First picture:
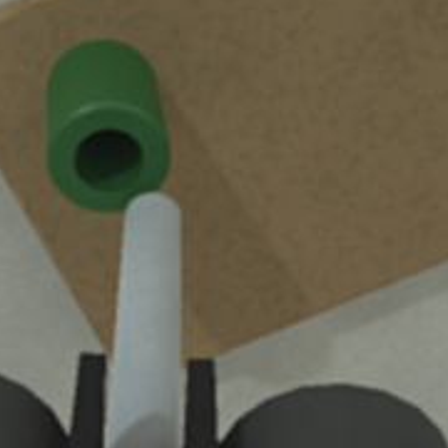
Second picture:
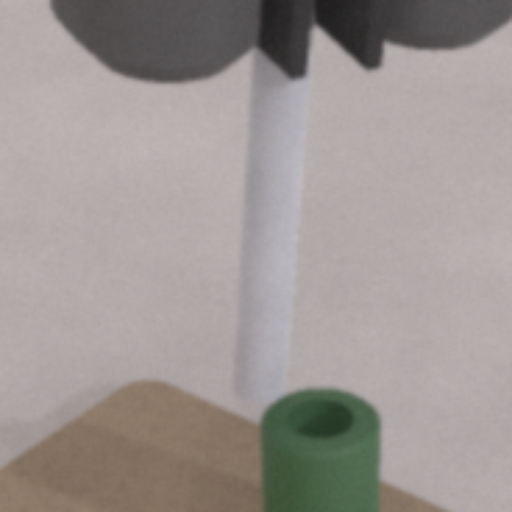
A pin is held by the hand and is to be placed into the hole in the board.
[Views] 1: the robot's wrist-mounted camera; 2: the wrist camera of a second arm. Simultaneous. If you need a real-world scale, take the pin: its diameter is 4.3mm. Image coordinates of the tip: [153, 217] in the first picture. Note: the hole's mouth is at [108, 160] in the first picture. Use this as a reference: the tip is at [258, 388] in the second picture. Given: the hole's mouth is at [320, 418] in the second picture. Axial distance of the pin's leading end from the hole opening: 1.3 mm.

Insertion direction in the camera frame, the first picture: [-0.04, -0.44, 0.90]
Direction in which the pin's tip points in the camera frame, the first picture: [0.06, -0.44, 0.90]
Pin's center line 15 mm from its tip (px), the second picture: [270, 219]
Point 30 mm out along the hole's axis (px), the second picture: [317, 68]
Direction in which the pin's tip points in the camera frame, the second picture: [-0.06, 0.80, 0.60]
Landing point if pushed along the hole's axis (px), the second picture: [258, 402]
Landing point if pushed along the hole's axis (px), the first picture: [151, 209]
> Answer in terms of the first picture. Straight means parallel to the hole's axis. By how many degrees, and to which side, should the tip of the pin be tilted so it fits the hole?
5° to the left
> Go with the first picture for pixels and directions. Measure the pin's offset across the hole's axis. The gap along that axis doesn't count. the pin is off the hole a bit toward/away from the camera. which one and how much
away, 4.7 mm
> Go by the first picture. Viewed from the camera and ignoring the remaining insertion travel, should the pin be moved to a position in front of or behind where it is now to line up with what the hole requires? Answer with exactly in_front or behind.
in_front
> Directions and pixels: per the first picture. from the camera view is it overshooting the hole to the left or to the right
to the right
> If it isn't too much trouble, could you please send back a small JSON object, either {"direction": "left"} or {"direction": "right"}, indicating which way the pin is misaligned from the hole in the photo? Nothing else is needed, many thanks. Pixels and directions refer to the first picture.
{"direction": "right"}
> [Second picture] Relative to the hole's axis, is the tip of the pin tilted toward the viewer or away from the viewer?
Toward
